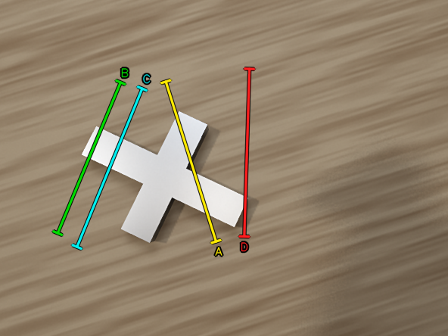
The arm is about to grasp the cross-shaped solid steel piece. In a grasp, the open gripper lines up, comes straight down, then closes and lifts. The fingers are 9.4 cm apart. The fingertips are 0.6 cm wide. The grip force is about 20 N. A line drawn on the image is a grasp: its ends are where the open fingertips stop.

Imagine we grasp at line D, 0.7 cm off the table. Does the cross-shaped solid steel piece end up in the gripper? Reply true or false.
false
